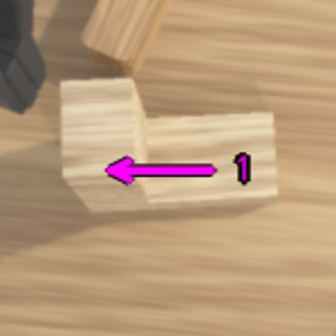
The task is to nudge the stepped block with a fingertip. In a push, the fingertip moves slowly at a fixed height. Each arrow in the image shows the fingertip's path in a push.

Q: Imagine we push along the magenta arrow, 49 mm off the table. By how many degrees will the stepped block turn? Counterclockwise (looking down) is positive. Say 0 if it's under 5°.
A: -28
